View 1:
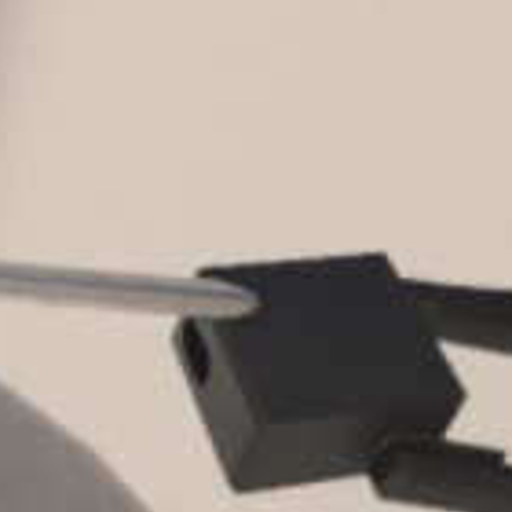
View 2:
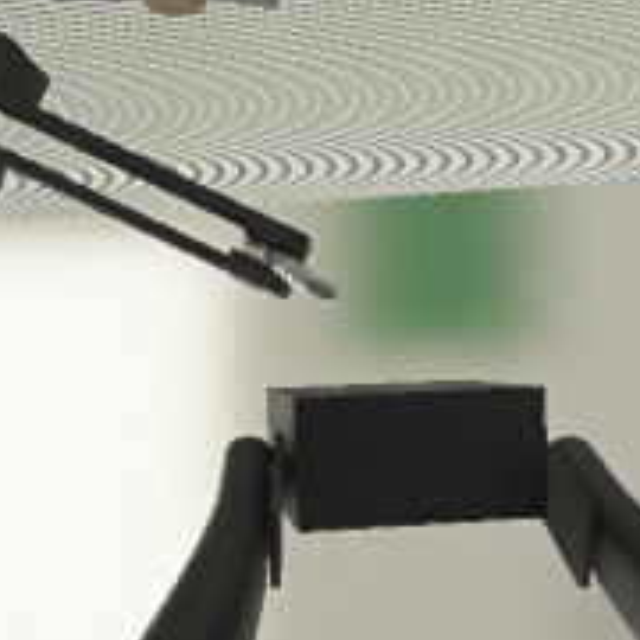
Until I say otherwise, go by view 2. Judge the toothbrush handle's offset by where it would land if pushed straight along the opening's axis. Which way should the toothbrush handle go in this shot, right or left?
It should go right.
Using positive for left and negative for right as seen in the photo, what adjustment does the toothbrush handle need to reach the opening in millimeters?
-13.5 mm
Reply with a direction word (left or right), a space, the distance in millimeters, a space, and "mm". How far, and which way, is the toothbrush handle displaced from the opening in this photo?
left 13.5 mm
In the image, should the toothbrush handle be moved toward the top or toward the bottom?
Bottom
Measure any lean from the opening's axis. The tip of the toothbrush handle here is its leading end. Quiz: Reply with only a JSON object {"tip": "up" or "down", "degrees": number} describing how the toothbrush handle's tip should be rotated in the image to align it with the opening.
{"tip": "up", "degrees": 10}
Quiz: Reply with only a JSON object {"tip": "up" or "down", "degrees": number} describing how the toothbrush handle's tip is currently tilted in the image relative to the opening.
{"tip": "down", "degrees": 10}
